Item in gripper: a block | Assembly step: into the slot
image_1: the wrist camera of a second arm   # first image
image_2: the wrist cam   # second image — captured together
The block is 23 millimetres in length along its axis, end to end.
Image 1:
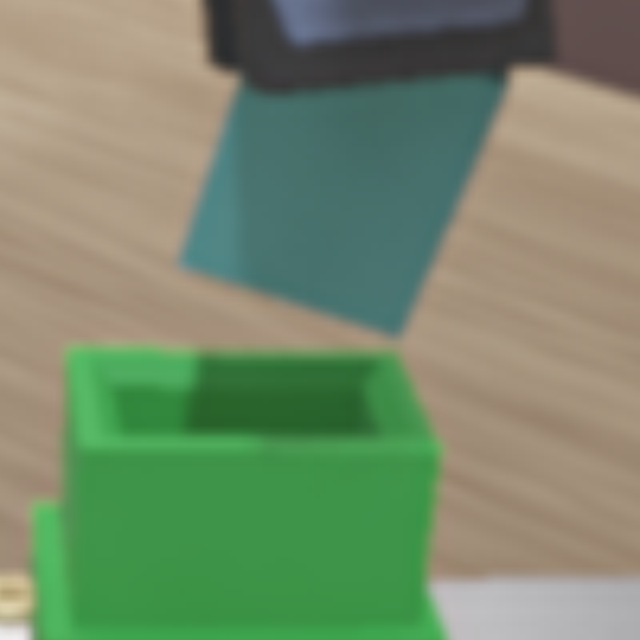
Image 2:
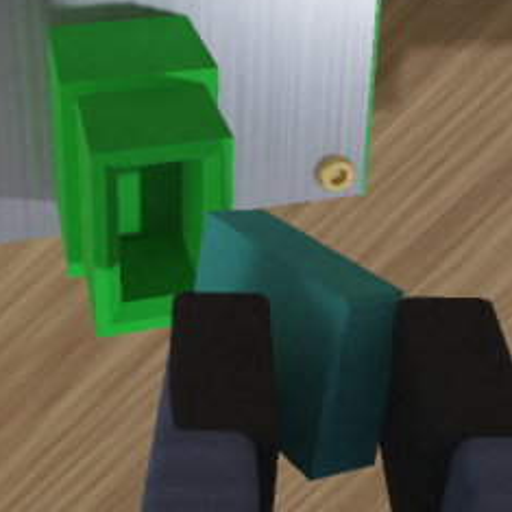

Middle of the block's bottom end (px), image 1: (294, 276)
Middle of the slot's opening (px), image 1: (248, 396)
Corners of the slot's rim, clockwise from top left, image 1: (112, 364), (364, 367), (389, 428), (123, 427)
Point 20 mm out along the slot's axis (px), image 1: (268, 138)
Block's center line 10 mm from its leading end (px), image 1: (336, 166)
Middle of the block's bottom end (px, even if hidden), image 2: (220, 281)
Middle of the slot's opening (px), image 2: (164, 240)
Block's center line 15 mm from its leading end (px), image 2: (305, 344)
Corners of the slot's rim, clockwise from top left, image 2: (119, 175), (206, 165), (205, 299), (123, 312)
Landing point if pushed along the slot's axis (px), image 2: (196, 222)
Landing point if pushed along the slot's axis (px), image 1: (281, 421)
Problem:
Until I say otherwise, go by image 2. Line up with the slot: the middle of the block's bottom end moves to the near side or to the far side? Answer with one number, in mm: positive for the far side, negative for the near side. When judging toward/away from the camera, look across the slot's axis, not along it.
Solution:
0.6
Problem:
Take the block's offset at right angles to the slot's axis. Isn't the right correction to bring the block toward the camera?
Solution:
No
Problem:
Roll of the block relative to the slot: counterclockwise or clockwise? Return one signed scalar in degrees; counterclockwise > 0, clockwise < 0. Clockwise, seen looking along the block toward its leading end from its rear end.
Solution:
-15
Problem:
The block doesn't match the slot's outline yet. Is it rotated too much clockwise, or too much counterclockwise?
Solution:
It's rotated too much clockwise.
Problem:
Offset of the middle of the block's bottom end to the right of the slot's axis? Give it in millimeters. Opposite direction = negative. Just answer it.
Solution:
4.5
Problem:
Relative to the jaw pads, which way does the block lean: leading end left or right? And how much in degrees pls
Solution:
32° left
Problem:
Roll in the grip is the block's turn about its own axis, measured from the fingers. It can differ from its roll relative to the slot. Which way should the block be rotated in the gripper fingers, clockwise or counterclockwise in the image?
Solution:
Counterclockwise
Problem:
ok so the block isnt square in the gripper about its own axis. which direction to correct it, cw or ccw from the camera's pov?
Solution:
ccw
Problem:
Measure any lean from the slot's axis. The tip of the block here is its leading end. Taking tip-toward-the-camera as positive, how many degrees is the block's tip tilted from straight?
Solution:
-4 degrees
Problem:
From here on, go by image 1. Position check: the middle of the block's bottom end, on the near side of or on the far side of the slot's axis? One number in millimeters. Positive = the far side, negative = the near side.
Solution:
-3.7
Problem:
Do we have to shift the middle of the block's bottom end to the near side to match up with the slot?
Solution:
No
